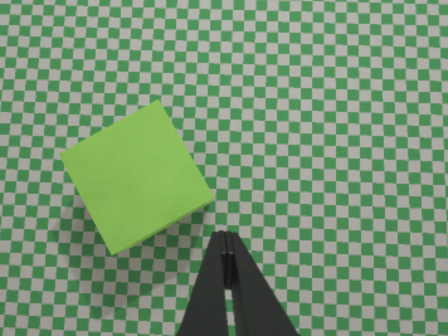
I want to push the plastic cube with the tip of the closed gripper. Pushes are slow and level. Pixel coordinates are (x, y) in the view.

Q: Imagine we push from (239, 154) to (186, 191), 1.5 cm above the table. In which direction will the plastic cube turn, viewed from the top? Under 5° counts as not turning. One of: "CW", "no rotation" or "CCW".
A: CW
